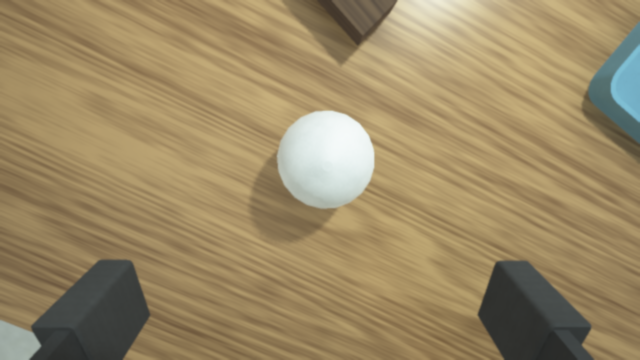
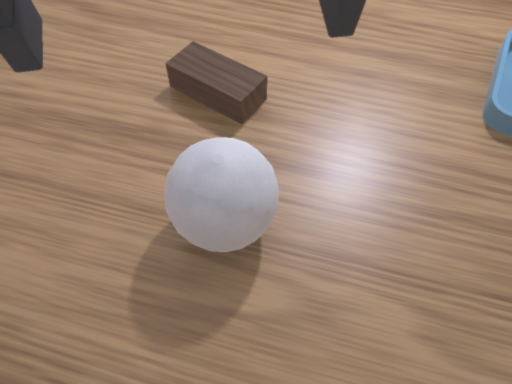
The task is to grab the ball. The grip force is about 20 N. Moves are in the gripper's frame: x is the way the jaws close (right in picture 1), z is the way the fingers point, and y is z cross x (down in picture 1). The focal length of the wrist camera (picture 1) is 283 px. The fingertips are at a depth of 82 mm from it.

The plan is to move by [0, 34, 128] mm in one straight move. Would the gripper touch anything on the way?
No.

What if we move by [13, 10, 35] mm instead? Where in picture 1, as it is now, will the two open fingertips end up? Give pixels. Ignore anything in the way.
[228, 241] and [465, 242]

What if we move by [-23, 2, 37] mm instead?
[137, 222] and [379, 223]
